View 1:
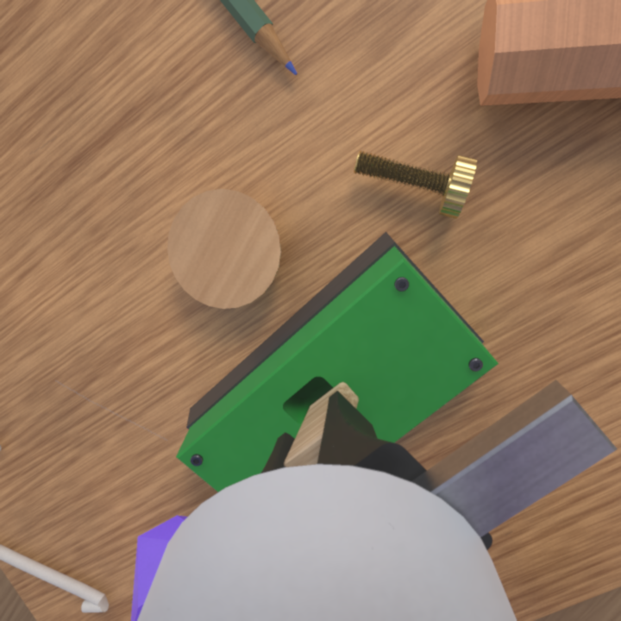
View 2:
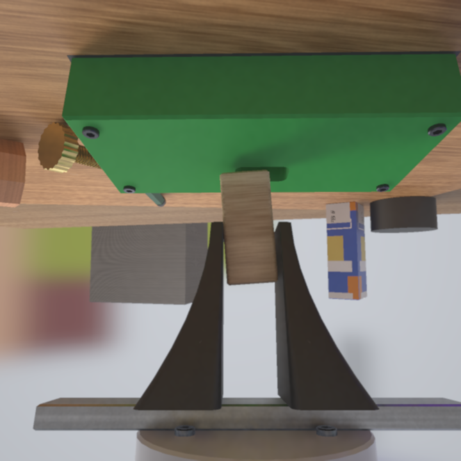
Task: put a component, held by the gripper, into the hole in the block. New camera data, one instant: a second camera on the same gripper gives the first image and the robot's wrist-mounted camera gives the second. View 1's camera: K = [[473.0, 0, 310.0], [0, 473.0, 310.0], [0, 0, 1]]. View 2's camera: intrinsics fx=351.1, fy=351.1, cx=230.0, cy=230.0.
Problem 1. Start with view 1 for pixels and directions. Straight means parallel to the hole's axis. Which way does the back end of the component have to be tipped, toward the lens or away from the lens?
Away from the lens
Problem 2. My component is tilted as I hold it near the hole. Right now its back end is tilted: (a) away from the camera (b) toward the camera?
b
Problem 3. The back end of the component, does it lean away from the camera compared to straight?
No
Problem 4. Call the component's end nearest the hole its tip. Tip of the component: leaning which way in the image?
Right
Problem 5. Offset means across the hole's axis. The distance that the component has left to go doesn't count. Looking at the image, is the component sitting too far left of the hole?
No
